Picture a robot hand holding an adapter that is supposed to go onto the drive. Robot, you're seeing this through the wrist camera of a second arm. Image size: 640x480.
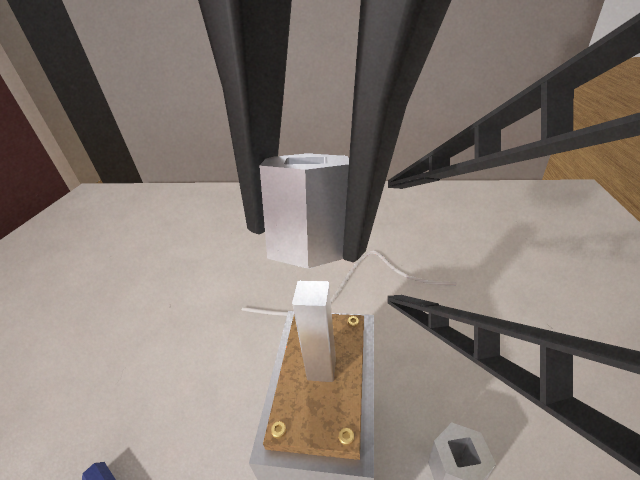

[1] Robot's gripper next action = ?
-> Swing the adapter's rear end 5 deg left and 14 deg toward the camera, pivoting on its bottom. Roll it 9 deg clockwise, as seen from its rear end. Move the adapter 1 mm left. Then push it straight on.
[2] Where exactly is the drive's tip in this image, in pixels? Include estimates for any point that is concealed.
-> x=311, y=292
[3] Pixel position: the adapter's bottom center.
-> x=309, y=248
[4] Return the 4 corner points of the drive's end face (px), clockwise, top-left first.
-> x=297, y=280, x=329, y=281, x=325, y=306, x=291, y=304
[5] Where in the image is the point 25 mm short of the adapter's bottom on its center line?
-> x=306, y=176
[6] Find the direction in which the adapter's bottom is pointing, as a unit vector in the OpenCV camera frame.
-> [0.02, 0.93, 0.38]
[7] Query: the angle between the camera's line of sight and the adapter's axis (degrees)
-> 66 deg
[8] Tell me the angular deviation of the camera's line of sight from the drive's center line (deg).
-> 44 deg
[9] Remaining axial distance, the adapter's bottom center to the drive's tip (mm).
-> 22 mm
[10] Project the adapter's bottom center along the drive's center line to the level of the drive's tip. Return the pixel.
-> x=314, y=292
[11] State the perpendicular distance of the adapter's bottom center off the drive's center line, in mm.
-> 1 mm
